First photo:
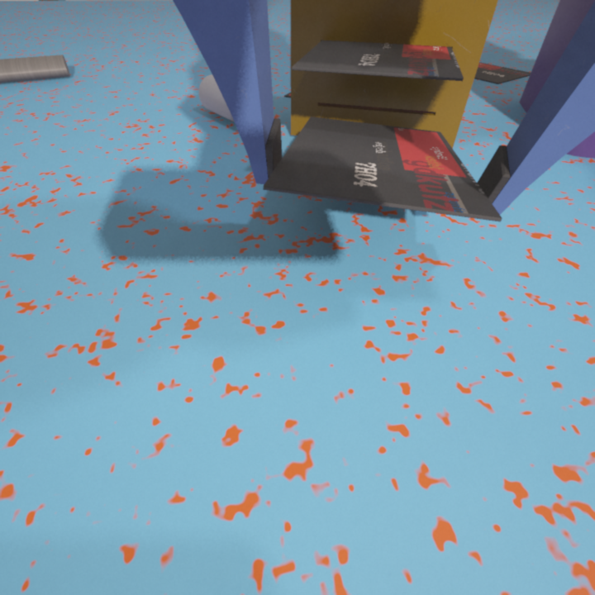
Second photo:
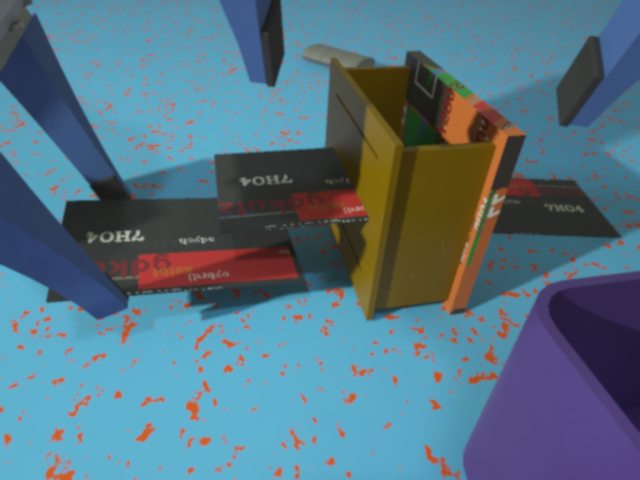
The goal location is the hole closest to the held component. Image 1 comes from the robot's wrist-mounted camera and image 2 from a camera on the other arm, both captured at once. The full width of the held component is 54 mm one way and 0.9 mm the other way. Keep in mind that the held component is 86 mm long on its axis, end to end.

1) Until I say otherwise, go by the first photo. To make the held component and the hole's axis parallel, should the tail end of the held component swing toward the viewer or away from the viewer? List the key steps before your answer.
Tip at (374,125)
50 mm back along its center line: (376,159)
If it were straight, that would be at (361,177)
The difference has a component of 20.3 px toward the viewer
At about 3.16 px/mm, that's 20.3 / 3.16 = 6.4 mm
Its tail end leans asin(6.4 / 50) = 7° that way, so its tip points away from the viewer
Answer: Away

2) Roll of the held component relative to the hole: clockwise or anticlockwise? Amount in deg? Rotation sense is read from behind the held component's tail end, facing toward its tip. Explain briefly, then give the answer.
Across its tip, its midline runs from (313,118) to (436,132)
Matched to the hole, that would run from (313,121) to (437,129)
So it's rolled about 3° clockwise
Answer: Clockwise, 3°

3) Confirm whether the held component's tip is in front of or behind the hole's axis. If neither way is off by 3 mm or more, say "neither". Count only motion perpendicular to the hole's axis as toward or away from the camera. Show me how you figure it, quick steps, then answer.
The first photo: tip at (374,125), hole at (375,108)
The second photo: tip at (289,234), hole at (343,228)
Let g be the gap along the axis, d the offset away from the first photo's camera, and s the offset to the right in the first photo
s ≈ 1.5 mm
In the first photo it looks 5.8 mm out along the axis: 0.27 g + 0.96 d - 0.01 s = 5.8
In the second photo it looks 22.9 mm out along the axis: 0.97 g + 0.18 d - 0.18 s = 22.9
Solving: g = 24.0 mm, d = -0.7 mm
Answer: neither

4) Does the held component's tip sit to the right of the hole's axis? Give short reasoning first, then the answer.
Tip at (374,125), hole at (375,108)
Gap along the axis ≈ 24.1 mm
Pushed straight in, it lands at (378,108)
Its miss has a component of 3.3 px to the right
Scale that way ≈ 2.15 px/mm
Offset = 3.3 / 2.15 = 1.5 mm
Answer: Yes

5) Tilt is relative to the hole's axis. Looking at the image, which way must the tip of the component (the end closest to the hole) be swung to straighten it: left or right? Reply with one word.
right

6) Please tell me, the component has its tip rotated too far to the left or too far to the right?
Too far to the left.

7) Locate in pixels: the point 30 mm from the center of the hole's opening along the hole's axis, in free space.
(369,130)

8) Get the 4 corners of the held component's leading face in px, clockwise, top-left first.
(313,116), (437,131), (436,133), (313,119)

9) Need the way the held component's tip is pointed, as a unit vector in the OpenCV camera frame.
[0.16, -0.59, 0.79]

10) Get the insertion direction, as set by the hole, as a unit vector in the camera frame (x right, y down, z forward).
[0.23, -0.67, 0.70]

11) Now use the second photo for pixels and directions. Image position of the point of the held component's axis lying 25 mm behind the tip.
(228,237)

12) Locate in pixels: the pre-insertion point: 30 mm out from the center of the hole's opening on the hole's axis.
(274,234)

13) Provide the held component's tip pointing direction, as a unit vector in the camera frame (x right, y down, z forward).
[0.95, -0.04, 0.32]

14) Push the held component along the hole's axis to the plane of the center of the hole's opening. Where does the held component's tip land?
(344,229)

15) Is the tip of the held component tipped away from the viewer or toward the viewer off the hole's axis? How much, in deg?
Away, 8°

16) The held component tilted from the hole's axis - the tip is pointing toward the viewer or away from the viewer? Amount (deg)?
Away, 8°
